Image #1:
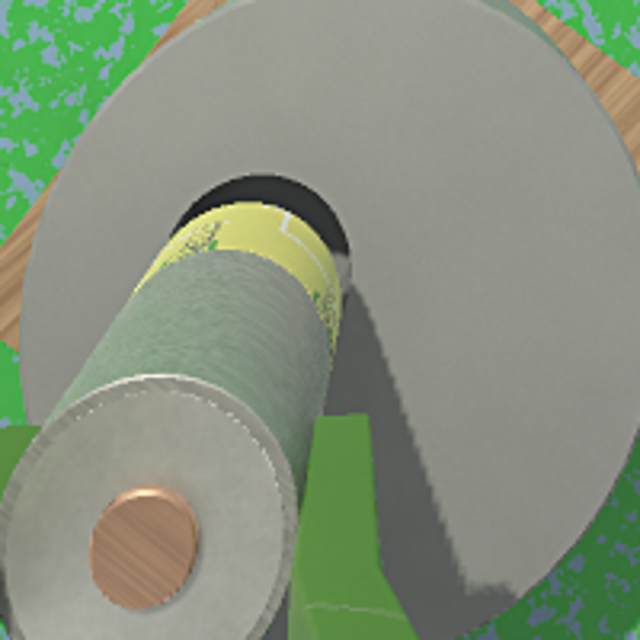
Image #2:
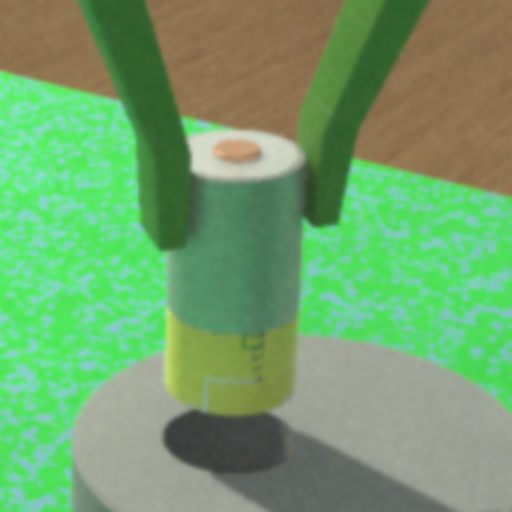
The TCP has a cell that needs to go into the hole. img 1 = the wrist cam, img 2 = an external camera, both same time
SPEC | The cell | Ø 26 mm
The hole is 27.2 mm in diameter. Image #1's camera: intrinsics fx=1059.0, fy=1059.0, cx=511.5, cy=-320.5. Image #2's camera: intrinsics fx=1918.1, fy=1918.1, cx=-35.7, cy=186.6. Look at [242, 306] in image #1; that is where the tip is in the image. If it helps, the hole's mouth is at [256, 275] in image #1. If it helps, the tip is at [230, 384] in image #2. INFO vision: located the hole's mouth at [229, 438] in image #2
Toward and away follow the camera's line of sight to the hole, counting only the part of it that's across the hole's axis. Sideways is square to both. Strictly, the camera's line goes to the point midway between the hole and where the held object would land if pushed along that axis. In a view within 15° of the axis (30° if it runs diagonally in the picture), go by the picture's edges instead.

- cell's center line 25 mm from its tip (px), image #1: [204, 399]
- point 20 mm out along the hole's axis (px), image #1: [231, 334]
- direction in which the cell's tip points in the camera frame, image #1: [-0.08, 0.18, 0.98]
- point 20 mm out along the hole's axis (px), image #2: [231, 351]
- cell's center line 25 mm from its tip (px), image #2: [233, 272]
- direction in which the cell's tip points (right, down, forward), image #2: [0.03, 0.92, 0.40]
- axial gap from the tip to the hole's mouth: 12.3 mm
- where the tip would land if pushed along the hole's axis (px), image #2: [228, 437]
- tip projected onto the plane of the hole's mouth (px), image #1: [256, 272]
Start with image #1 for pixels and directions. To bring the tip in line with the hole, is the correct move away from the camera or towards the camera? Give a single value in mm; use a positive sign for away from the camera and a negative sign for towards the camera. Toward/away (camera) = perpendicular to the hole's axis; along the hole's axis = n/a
+0.3
